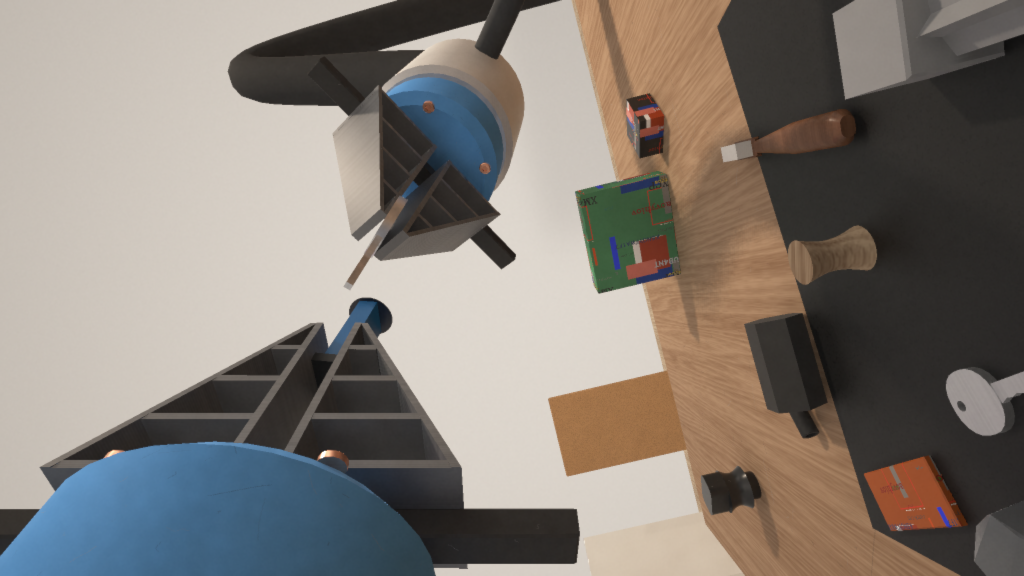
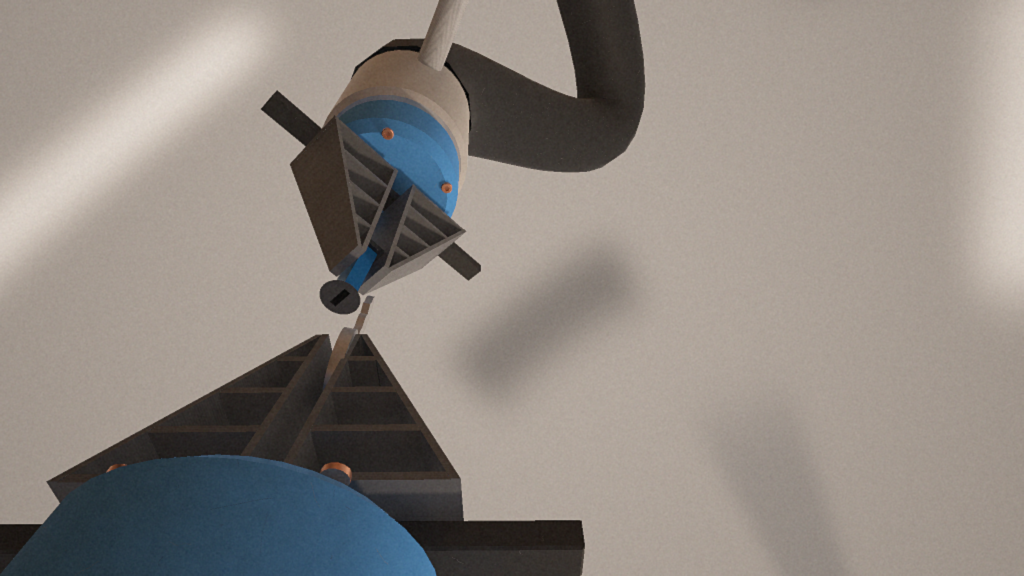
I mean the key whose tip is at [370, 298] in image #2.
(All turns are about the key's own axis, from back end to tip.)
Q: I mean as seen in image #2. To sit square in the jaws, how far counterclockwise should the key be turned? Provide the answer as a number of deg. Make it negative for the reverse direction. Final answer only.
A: +15
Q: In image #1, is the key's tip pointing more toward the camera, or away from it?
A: Toward
